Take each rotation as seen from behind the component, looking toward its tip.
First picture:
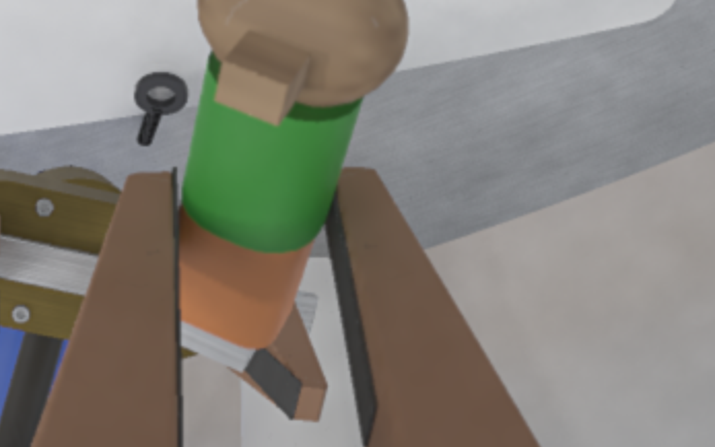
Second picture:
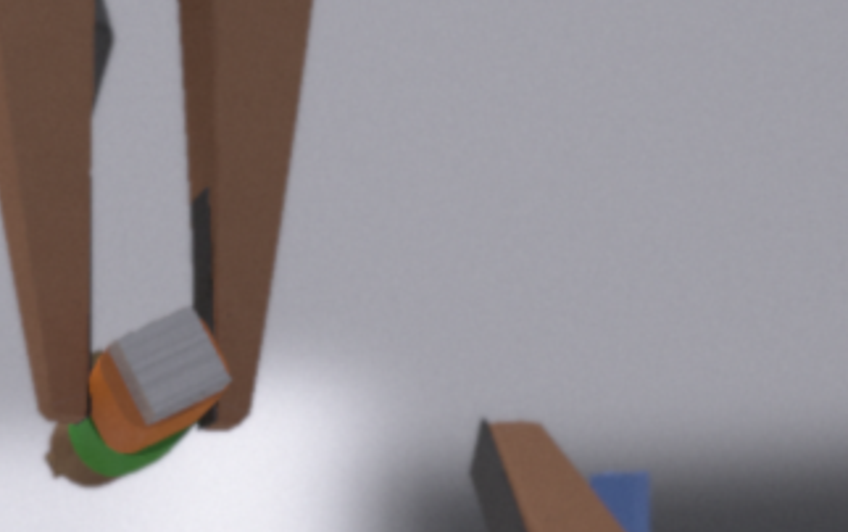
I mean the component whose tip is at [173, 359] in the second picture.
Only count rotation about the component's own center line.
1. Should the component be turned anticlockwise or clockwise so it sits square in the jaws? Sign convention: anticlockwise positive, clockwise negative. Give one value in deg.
27

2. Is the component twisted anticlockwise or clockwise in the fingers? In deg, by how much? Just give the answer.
Clockwise, 27 deg
